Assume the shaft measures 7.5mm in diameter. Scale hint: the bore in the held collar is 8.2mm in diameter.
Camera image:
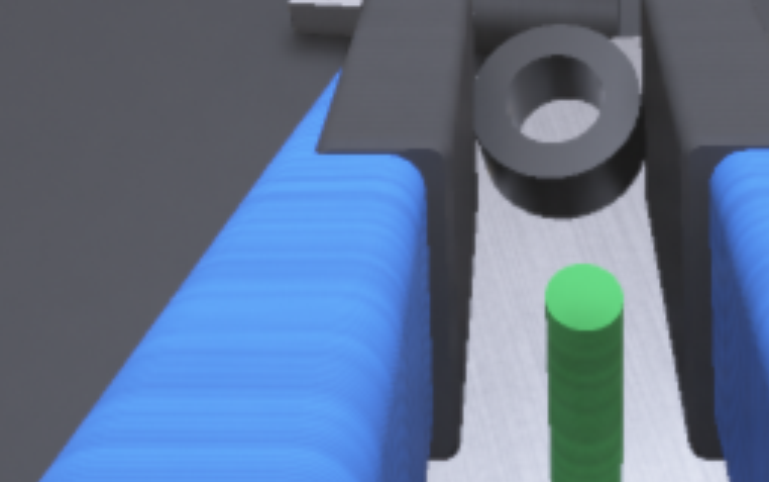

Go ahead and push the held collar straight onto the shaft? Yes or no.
No. Tilt the held collar's top 7 degrees right and 13 degrees to the far side, pivoting on its leading end. Shift the held collar 1.5 mm right and 5.0 mm to the far side. Then slide it straight on.
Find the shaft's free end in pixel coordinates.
[584, 296]
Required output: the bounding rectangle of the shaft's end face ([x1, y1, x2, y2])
[545, 263, 623, 330]
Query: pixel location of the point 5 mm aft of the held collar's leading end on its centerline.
[557, 108]
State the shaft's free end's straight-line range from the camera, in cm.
15.6 cm
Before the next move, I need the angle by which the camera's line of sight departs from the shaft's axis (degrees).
39 degrees
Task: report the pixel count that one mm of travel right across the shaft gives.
10.5
